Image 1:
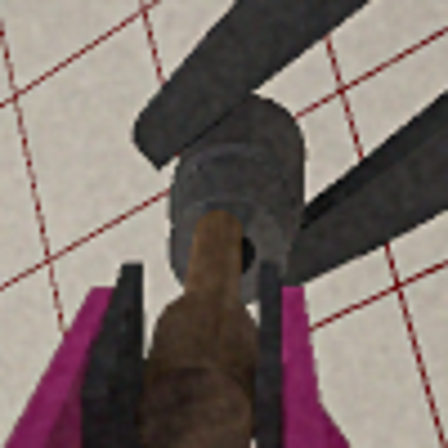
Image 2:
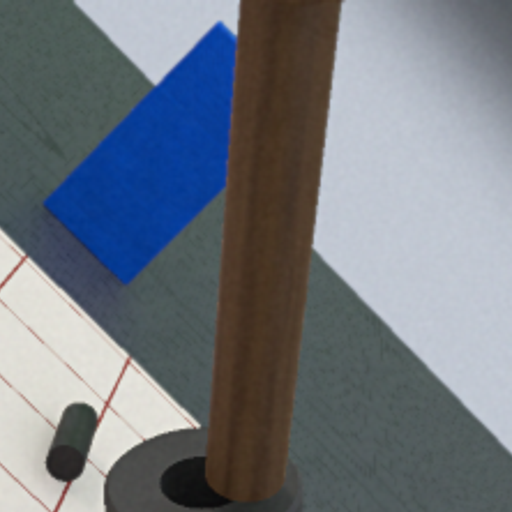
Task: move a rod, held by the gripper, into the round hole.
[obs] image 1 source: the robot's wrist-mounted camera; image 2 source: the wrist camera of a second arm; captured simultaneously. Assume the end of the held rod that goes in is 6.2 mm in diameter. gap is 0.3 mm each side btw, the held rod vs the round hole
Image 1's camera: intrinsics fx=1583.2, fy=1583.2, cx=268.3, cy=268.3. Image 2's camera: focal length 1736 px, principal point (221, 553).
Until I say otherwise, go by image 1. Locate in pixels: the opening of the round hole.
(228, 253)
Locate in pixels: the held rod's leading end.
(218, 234)
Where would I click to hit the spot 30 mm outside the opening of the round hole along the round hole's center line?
(212, 359)
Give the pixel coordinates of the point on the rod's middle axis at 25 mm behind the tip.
(211, 290)
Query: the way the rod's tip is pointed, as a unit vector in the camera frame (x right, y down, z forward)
[0.00, -0.27, 0.96]
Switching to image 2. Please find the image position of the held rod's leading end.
(245, 473)
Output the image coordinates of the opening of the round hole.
(203, 482)
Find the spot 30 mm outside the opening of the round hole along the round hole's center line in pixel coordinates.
(192, 129)
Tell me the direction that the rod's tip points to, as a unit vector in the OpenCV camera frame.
[-0.06, 0.69, 0.72]
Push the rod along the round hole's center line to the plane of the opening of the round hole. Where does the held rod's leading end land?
(245, 492)
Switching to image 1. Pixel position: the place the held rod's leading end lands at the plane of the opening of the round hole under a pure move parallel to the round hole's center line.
(219, 229)
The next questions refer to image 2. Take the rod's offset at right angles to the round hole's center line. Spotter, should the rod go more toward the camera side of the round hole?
No
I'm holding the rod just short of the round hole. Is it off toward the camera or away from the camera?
It's off toward the camera.
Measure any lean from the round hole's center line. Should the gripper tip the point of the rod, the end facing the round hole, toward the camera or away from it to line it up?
Toward the camera
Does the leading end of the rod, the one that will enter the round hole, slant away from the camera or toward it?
away
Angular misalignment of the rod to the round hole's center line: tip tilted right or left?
Left
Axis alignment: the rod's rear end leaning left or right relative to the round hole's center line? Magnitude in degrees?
4 degrees right
